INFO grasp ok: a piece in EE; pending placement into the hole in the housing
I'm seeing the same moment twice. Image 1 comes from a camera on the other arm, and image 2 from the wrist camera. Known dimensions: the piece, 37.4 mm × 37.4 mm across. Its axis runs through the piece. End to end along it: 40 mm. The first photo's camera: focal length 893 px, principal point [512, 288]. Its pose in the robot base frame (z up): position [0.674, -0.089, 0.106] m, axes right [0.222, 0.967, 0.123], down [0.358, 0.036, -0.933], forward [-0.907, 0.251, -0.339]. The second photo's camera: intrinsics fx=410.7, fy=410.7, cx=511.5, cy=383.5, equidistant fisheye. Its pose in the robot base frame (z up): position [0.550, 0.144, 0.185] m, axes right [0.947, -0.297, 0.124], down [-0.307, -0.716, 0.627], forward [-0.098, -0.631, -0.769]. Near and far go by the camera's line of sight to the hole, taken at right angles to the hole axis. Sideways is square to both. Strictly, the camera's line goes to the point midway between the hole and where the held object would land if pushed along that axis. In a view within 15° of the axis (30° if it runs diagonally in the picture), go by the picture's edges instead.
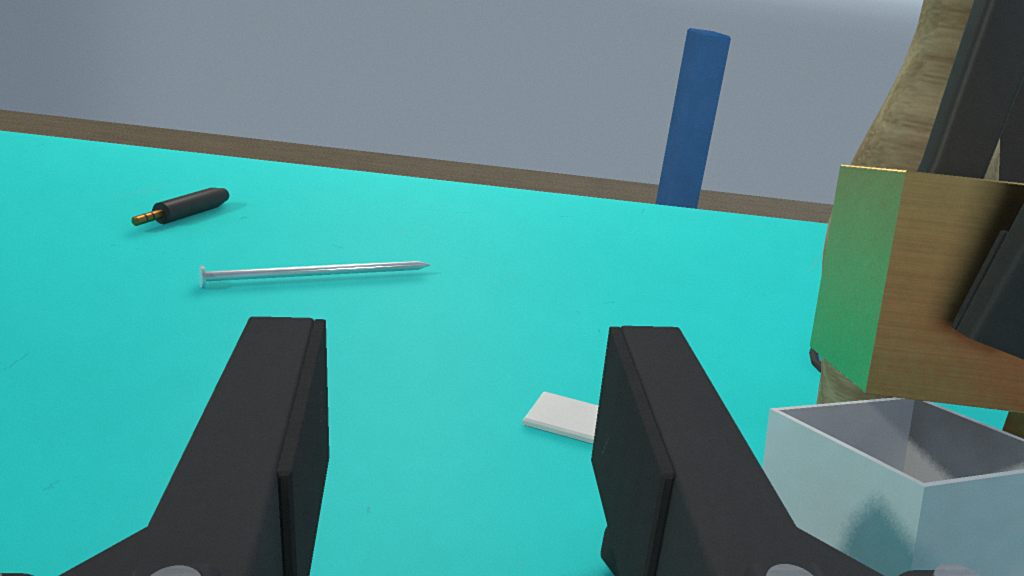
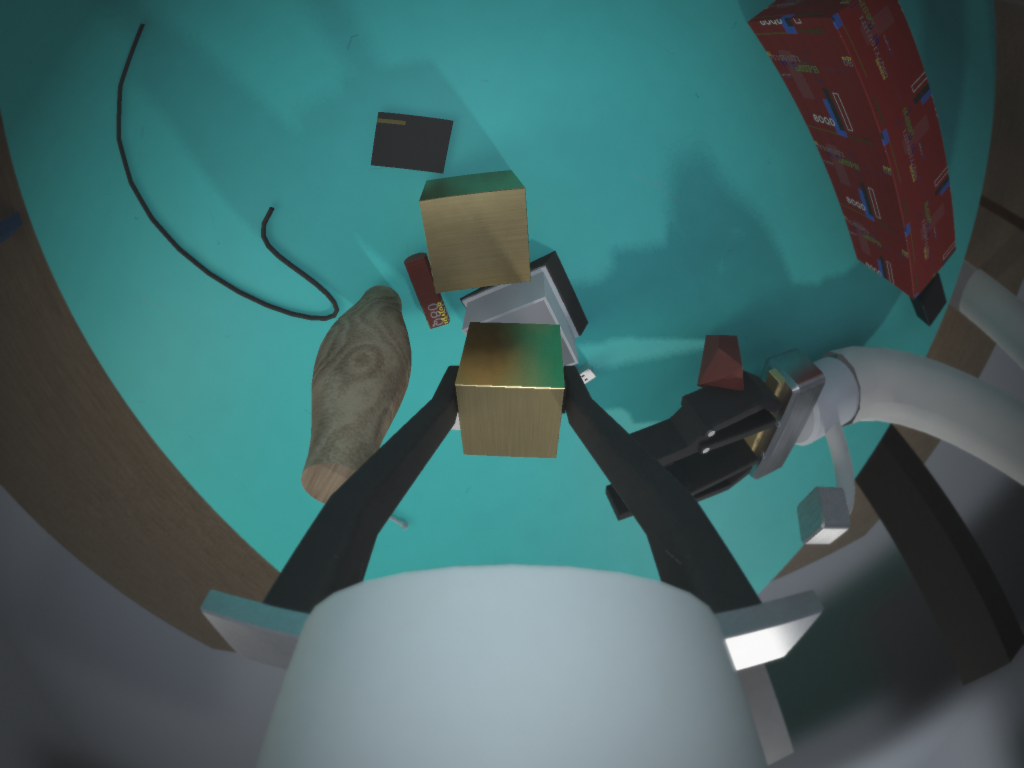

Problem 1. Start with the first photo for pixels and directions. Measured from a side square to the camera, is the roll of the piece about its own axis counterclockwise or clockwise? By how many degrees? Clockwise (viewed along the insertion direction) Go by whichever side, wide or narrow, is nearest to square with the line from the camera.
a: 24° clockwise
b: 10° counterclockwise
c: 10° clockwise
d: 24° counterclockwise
d
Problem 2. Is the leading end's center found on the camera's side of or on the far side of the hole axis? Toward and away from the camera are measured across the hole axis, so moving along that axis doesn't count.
far side
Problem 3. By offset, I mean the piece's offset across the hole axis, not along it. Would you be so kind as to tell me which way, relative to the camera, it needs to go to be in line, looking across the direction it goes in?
Toward the camera
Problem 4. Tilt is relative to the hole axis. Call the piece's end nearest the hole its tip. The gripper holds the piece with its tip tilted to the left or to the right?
The tip is tilted to the left.
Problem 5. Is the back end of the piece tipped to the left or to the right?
right
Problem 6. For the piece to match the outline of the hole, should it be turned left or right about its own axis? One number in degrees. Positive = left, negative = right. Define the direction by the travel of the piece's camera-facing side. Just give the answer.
-26
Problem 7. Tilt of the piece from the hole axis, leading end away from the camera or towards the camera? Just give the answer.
towards
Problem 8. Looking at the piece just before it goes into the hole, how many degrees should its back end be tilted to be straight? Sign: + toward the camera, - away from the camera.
+2°
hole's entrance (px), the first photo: [918, 434]
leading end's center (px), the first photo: [928, 379]
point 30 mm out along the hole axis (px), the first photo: [942, 287]
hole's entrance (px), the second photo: [522, 346]
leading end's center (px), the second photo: [514, 358]
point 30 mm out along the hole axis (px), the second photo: [521, 391]
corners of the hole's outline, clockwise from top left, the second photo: [465, 330], [543, 300], [575, 362], [503, 386]
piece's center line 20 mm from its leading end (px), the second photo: [512, 388]
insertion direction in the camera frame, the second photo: [0.02, -0.69, 0.73]
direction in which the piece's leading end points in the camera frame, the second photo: [0.05, -0.65, 0.76]
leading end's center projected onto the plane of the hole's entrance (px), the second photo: [514, 343]
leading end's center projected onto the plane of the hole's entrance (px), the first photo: [920, 429]
